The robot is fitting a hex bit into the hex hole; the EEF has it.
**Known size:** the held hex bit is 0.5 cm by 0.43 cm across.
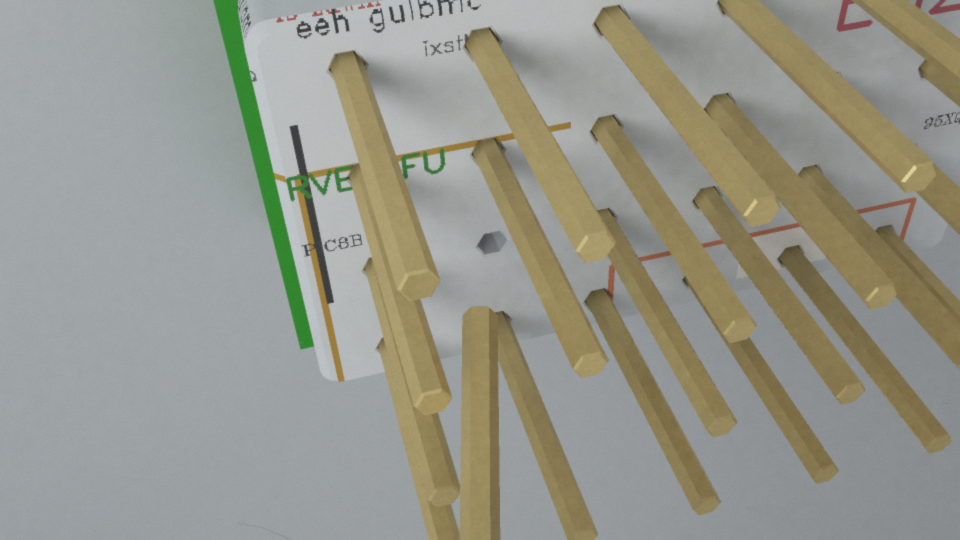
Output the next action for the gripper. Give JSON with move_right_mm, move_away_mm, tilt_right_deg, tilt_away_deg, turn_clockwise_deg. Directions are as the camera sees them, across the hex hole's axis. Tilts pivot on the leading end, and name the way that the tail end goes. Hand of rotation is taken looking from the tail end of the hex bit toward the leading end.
{"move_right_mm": 6.1, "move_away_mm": 19.4, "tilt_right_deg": 18, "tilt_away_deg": -9, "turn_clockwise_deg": -1}
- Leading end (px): (480, 313)
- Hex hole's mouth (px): (492, 243)
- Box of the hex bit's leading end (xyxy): [463, 305, 496, 321]
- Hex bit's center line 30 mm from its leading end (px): (480, 519)
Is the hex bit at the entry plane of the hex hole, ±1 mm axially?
No
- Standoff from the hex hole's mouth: 34 mm
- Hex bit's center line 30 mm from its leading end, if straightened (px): (545, 483)
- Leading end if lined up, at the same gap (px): (551, 379)
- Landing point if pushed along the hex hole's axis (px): (427, 177)
